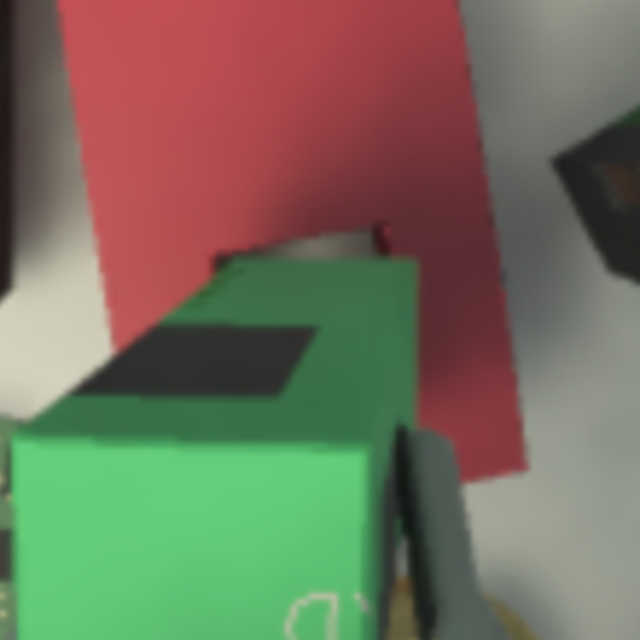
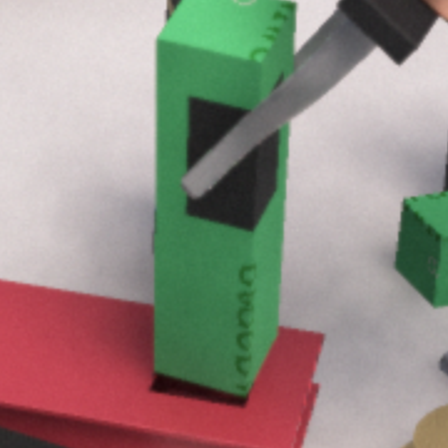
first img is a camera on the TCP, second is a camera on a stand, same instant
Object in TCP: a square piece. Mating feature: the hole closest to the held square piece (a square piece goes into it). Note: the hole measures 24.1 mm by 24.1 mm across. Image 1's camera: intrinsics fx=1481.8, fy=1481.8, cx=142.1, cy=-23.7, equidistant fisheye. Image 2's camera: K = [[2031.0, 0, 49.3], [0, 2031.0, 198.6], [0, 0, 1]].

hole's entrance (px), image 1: (312, 327)
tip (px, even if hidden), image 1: (325, 347)
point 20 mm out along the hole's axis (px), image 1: (327, 349)
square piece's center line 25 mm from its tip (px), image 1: (306, 385)
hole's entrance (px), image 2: (205, 372)
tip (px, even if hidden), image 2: (216, 353)
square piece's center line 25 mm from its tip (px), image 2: (218, 279)
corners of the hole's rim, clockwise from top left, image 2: (169, 338), (261, 354), (244, 407), (147, 390)
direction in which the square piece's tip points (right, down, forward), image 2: [0.03, 0.77, 0.64]
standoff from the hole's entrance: 5.3 mm
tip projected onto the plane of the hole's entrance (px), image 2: (215, 371)
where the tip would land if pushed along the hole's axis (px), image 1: (321, 342)
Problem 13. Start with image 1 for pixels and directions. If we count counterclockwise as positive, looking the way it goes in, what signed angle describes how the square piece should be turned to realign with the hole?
8°
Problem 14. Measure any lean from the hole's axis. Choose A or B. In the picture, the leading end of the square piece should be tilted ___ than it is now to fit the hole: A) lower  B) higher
A
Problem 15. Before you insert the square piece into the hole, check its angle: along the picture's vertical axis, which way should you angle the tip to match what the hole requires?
Down
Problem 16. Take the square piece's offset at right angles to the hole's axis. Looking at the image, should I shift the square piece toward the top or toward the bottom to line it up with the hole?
Shift it toward the top of the image.
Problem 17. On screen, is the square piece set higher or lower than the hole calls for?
lower
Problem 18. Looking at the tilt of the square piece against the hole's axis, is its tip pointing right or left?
right
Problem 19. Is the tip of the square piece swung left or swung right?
It's swung right.
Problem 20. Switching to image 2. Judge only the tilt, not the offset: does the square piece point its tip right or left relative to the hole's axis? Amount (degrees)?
right, 2 degrees
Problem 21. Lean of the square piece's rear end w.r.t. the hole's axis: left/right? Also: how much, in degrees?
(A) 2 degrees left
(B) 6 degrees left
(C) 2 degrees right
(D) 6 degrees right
A
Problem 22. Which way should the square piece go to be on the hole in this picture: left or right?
left
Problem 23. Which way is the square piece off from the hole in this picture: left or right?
right
